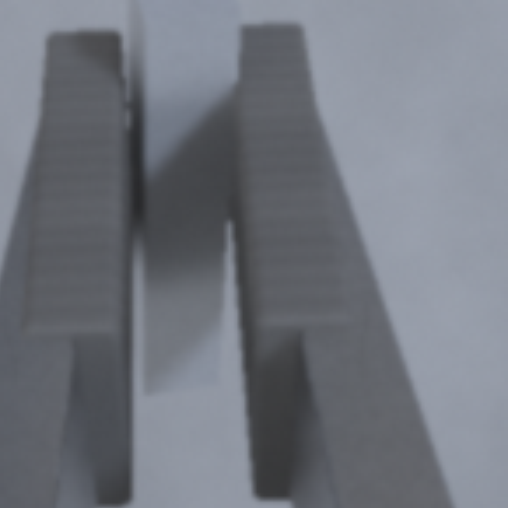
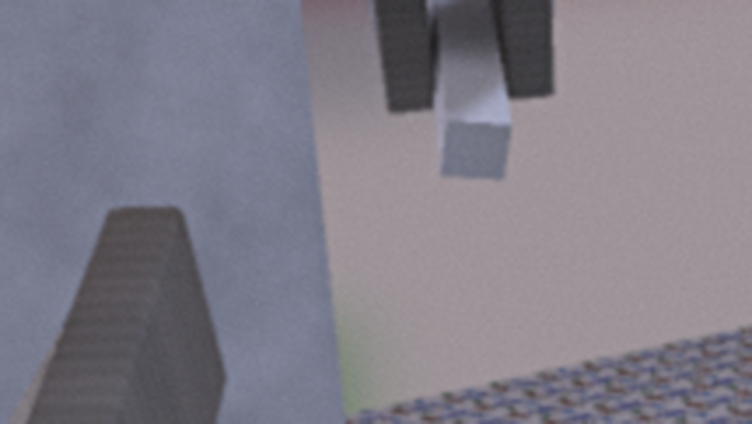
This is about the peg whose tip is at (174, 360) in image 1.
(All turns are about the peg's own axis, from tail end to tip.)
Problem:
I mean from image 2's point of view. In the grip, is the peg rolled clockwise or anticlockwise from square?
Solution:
clockwise
